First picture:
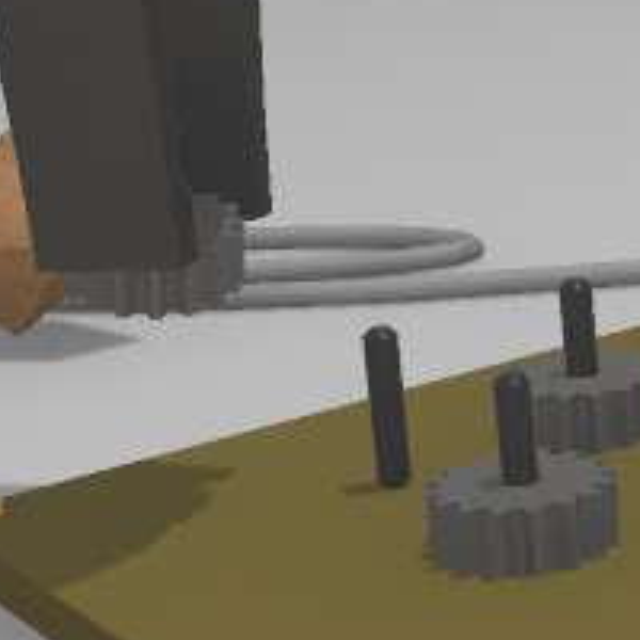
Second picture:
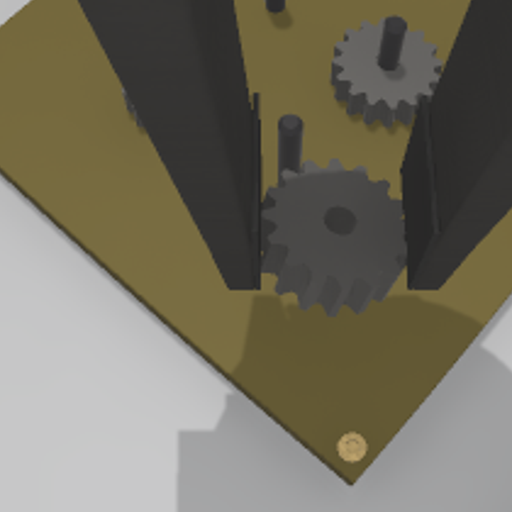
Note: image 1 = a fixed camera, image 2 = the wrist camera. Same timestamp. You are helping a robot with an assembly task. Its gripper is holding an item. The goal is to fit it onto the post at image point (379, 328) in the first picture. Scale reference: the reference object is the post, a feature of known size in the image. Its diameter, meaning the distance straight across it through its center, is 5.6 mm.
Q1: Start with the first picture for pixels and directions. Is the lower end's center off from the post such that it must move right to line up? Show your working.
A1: Lower end at (155, 278), post at (379, 328)
Gap along the axis ≈ 10.5 mm
Pushed straight on, it lands at (163, 342)
Its miss has a component of 216.5 px left
Scale that way ≈ 6.43 px/mm
Offset = 216.5 / 6.43 = 33.7 mm
So: yes
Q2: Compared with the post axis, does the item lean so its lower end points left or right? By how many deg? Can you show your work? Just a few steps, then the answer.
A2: Lower end at (155, 278)
10 mm back along its center line: (153, 220)
If it were straight, that would be at (147, 216)
The difference has a component of 6.2 px right
At about 6.54 px/mm, that's 6.2 / 6.54 = 0.9 mm
Its top leans asin(0.9 / 10) = 5° that way, so its lower end points left
So: left, 5°
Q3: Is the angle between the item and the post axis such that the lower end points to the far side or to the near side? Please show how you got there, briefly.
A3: If it were straight, the item would be seen about 77° from end-on
It's seen about 63° from end-on
Its top leans 77 - 63 = 14° to the near side, so its lower end points to the far side
So: far side
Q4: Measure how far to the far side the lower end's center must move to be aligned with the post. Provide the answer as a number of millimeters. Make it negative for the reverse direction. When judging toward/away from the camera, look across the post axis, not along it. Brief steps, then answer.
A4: The first picture: lower end at (155, 278), post at (379, 328)
The second picture: lower end at (327, 250), post at (290, 122)
Let g be the gap along the axis, d the offset away from the first picture's camera, and s the offset to the right in the first picture
s ≈ -33.7 mm
In the first picture it looks 11.5 mm out along the axis: 0.97 g + 0.25 d + 0.01 s = 11.5
In the second picture it looks 7.5 mm across the axis (right is positive): -0.91 d - 0.41 s = 7.5
Solving: g = 10.4 mm, d = 6.9 mm
So: -6.9
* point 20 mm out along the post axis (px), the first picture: (366, 203)
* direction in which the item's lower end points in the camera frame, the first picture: [-0.05, 0.91, 0.41]
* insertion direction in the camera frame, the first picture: [0.08, 0.98, 0.19]
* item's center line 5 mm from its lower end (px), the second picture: (333, 235)
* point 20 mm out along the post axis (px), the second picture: (292, 68)
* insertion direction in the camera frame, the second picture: [0.01, 0.33, 0.94]
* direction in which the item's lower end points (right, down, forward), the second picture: [-0.18, 0.49, 0.85]
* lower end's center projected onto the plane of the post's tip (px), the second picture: (324, 270)
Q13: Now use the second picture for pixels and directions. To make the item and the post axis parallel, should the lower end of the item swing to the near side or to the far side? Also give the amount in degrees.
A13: far side, 12°
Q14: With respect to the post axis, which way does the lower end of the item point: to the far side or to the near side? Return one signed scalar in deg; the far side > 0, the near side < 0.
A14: -12
